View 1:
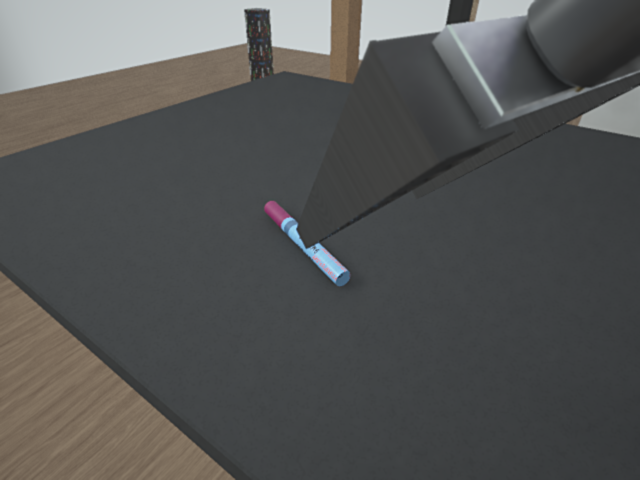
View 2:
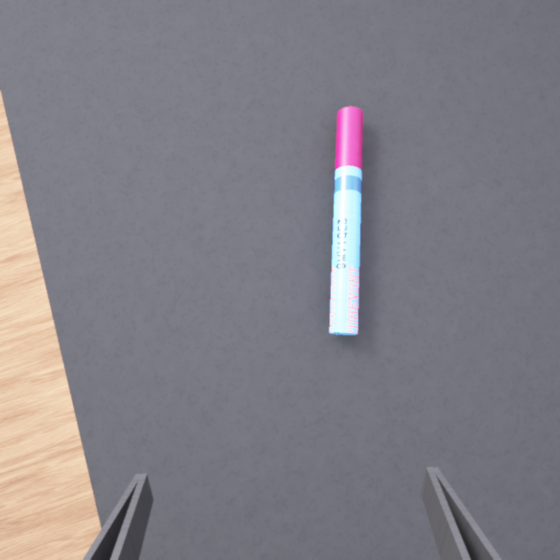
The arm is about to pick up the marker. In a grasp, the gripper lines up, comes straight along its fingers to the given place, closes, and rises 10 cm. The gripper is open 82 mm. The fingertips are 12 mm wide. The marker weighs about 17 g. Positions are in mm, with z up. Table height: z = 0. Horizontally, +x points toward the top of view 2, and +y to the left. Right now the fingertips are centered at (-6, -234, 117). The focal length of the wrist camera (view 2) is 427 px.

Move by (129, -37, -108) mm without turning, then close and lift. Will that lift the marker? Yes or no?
Yes
